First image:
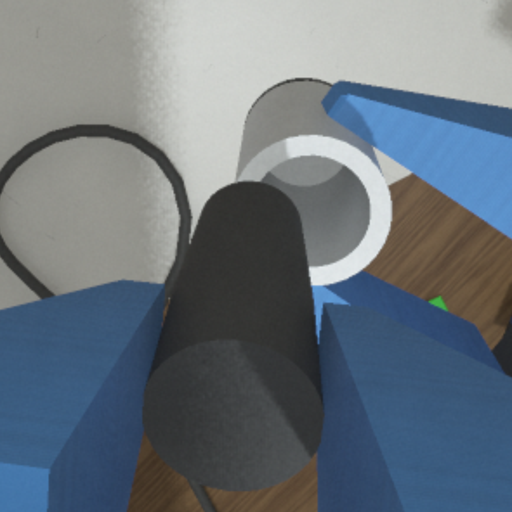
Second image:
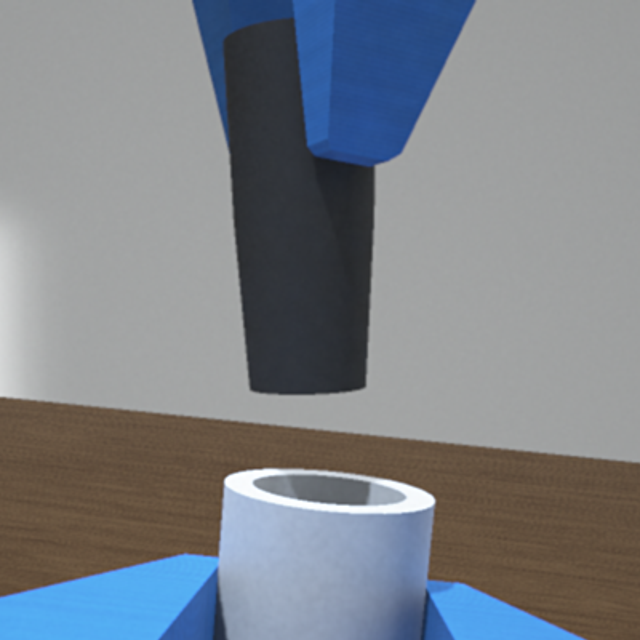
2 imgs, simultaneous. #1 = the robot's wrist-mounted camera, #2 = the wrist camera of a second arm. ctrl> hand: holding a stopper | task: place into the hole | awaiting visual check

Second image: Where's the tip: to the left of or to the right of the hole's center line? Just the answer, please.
Left

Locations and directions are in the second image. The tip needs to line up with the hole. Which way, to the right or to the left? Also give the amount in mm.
3.1 mm right

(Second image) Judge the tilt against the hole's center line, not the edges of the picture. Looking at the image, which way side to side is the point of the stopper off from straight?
Right

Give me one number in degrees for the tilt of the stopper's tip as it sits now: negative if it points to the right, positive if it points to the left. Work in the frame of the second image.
-6°

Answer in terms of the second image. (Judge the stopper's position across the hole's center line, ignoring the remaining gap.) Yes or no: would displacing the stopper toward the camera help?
Yes

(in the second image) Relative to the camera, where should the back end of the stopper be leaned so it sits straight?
Away from the camera

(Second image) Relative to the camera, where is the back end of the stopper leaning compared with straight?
Toward the camera

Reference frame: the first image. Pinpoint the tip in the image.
(250, 227)

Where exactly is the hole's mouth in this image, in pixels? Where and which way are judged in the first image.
(310, 211)

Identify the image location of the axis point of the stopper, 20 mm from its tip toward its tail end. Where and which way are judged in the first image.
(241, 319)

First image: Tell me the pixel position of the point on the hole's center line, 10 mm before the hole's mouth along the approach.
(313, 239)

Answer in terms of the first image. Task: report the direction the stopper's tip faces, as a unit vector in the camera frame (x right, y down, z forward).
[0.12, -0.33, 0.93]

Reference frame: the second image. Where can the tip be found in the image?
(307, 387)

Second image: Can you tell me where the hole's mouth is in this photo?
(328, 488)

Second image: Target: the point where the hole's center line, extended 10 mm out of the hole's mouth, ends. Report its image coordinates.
(337, 388)

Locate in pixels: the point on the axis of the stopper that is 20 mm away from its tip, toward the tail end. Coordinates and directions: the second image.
(303, 195)

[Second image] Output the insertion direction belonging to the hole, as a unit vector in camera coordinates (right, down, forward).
[-0.08, 0.99, 0.10]

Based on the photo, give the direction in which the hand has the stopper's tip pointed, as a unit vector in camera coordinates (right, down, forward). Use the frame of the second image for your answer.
[0.03, 0.99, 0.14]

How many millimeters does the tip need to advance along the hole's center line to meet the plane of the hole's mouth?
9.4 mm

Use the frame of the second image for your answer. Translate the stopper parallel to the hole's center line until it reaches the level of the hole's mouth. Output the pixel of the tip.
(300, 474)

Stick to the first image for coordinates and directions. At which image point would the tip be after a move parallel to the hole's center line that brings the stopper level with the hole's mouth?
(252, 202)
